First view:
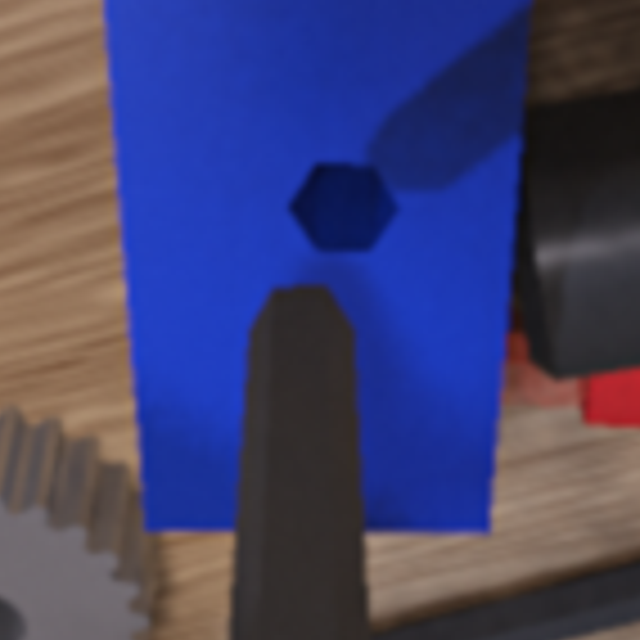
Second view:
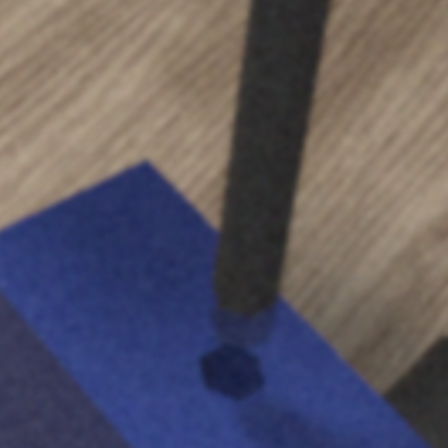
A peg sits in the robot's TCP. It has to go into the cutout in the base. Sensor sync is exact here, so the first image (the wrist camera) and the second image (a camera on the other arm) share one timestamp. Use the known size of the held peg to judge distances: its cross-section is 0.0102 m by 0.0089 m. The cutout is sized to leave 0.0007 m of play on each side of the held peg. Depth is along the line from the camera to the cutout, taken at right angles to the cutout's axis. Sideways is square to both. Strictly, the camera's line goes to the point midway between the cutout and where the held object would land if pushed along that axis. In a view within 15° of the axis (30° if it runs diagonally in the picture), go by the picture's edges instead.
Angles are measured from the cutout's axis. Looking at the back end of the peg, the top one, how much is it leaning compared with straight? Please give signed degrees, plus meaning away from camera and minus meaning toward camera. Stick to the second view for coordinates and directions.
+6.6°
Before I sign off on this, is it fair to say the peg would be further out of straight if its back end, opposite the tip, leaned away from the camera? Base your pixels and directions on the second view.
Yes
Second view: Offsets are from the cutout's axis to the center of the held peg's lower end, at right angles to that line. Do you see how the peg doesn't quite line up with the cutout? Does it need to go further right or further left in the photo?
It needs to go further right.
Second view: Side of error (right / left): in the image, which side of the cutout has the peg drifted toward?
Left
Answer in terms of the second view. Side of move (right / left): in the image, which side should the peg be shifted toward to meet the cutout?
Right
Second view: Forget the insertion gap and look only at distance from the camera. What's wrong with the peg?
Too close to the camera.
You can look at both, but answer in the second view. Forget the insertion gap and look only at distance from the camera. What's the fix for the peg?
Move it away from the camera.
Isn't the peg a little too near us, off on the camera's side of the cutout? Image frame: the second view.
Yes
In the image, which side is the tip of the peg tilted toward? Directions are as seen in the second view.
Right
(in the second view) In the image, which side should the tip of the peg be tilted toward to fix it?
Left
